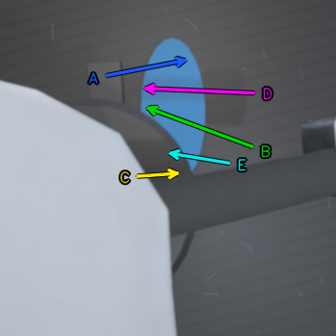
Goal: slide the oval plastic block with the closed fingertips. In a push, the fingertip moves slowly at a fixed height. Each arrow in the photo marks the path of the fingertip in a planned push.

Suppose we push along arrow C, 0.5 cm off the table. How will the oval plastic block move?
It slides, and turns counterclockwise by about 15° (seen from above).
